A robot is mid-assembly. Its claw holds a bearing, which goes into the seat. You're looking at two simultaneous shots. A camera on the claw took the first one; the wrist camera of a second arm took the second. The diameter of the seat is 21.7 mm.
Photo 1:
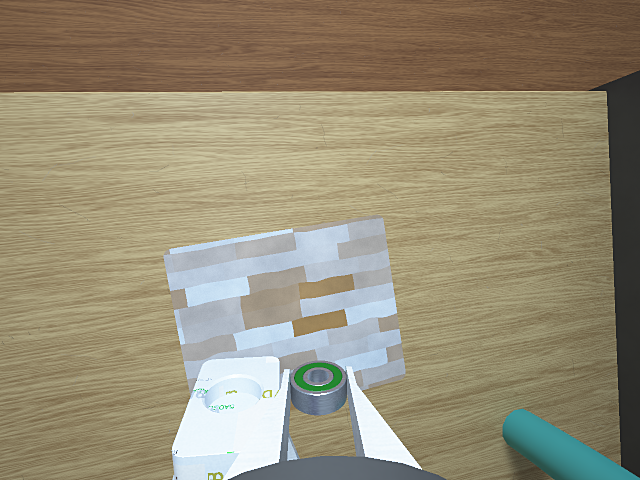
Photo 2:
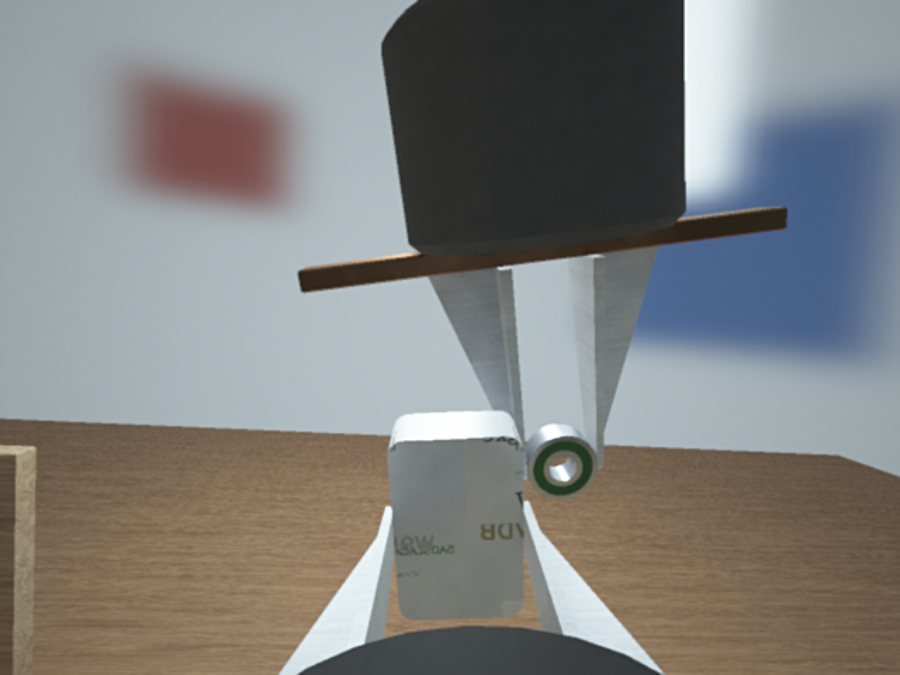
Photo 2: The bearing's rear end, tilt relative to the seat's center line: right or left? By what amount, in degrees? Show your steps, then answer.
Leading end at (563, 468)
10 mm back along its center line: (554, 452)
If it were straight, that would be at (555, 452)
The difference has a component of 1.5 px left
At about 3.21 px/mm, that's 1.5 / 3.21 = 0.5 mm
Its rear end leans asin(0.5 / 10) = 3° that way, so its leading end points right
Final answer: Left, 3 degrees
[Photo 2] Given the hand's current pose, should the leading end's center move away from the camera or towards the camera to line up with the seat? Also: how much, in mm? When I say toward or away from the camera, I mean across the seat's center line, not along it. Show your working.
Photo 2: leading end at (563, 468), seat at (453, 505)
Photo 1: leading end at (319, 395), seat at (233, 392)
Let g be the gap along the axis, d the offset away from photo 2's camera, and s the offset to the right in photo 2
s ≈ 33.6 mm
In photo 2 it looks 9.2 mm out along the axis: 0.55 g - 0.82 d + 0.17 s = 9.2
In photo 1 it looks -5.7 mm out along the axis: 0.81 g + 0.55 d - 0.2 s = -5.7
Solving: g = 2.8 mm, d = -2.3 mm
Final answer: Away, 2.3 mm
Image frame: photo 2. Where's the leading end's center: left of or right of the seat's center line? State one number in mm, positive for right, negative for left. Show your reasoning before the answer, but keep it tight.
Leading end at (563, 468), seat at (453, 505)
Gap along the axis ≈ 2.8 mm
Pushed straight in, it lands at (565, 473)
Its miss has a component of 116.1 px right
Scale that way ≈ 3.45 px/mm
Offset = 116.1 / 3.45 = 33.7 mm
Final answer: 33.7
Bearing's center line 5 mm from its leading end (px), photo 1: (318, 383)
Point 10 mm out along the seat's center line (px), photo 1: (232, 369)
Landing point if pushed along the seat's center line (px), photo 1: (318, 401)
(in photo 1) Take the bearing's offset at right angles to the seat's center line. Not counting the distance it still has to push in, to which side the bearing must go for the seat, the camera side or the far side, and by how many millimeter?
To the far side, 9.5 mm.
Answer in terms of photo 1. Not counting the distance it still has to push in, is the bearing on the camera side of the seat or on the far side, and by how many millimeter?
On the camera side, 9.5 mm.
